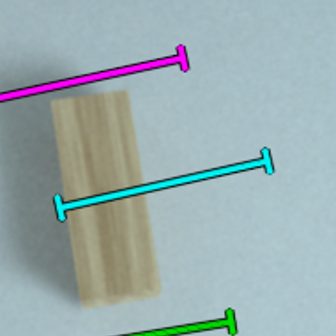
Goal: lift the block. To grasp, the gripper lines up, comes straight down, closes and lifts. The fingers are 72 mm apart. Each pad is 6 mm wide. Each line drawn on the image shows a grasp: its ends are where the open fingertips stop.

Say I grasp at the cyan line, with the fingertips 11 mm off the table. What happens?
It's held firmly, and lifts cleanly.
